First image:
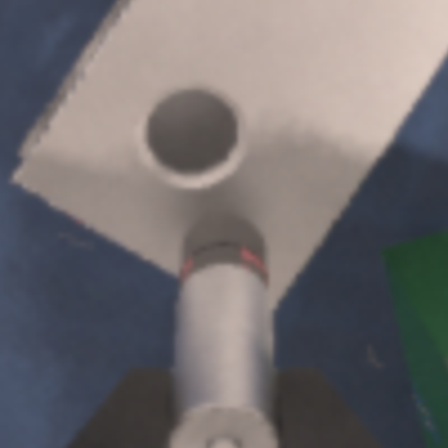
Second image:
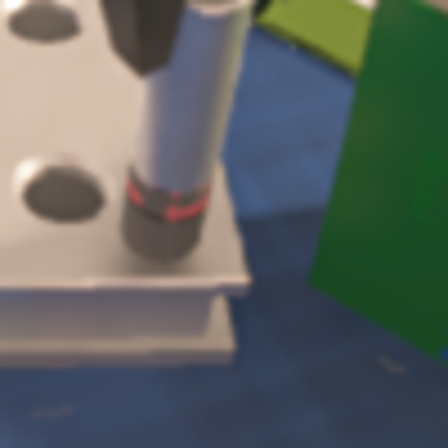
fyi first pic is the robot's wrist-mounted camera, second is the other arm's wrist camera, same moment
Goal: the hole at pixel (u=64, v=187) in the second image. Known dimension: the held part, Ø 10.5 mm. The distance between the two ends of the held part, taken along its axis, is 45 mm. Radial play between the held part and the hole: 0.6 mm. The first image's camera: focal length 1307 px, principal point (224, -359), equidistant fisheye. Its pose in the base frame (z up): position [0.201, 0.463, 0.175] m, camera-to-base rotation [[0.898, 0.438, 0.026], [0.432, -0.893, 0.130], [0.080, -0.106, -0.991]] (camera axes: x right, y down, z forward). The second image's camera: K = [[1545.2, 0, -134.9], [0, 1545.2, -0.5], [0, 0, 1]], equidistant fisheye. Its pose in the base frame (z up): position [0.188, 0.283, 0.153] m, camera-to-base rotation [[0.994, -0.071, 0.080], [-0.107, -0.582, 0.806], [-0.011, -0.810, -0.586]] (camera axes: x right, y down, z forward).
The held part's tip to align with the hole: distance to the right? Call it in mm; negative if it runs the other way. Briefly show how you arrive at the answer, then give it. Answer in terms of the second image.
Tip at (160, 232), hole at (64, 187)
Gap along the axis ≈ 1.9 mm
Pushed straight in, it lands at (158, 242)
Its miss has a component of 100.0 px to the right
Scale that way ≈ 7.73 px/mm
Offset = 100.0 / 7.73 = 12.9 mm
Answer: -12.9
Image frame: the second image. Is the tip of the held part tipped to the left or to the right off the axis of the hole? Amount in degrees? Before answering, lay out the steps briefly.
Tip at (160, 232)
30 mm back along its center line: (191, 66)
If it were straight, that would be at (188, 42)
The difference has a component of 4.2 px to the right
At about 8.81 px/mm, that's 4.2 / 8.81 = 0.5 mm
Its rear end leans asin(0.5 / 30) = 1° that way, so its tip points to the left
Answer: Left, 1°
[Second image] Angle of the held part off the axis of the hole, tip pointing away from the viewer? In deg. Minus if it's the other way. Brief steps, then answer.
Tip at (160, 232)
30 mm back along its center line: (191, 66)
If it were straight, that would be at (188, 42)
The difference has a component of 21.2 px toward the viewer
At about 5.37 px/mm, that's 21.2 / 5.37 = 3.9 mm
Its rear end leans asin(3.9 / 30) = 7° that way, so its tip points away from the viewer
Answer: 7
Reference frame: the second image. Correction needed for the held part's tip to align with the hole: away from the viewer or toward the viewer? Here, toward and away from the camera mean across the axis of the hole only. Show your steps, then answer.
The second image: tip at (160, 232), hole at (64, 187)
The first image: tip at (224, 249), hole at (192, 135)
Let g be the gap along the axis, d the offset away from the second image's camera, and s the offset to the right in the second image
s ≈ 12.9 mm
In the second image it looks -4.4 mm out along the axis: 0.74 g + 0.68 d - 0.03 s = -4.4
In the first image it looks 0.8 mm across the axis (right is positive): 0.82 d + 0.57 s = 0.8
Solving: g = 1.9 mm, d = -8.0 mm
Answer: Away
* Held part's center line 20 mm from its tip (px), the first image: (224, 327)
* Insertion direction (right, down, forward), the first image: [-0.08, 0.11, 0.99]
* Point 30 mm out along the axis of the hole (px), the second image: (82, 2)
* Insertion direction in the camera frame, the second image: [0.01, 0.81, 0.59]
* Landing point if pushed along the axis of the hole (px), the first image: (222, 244)
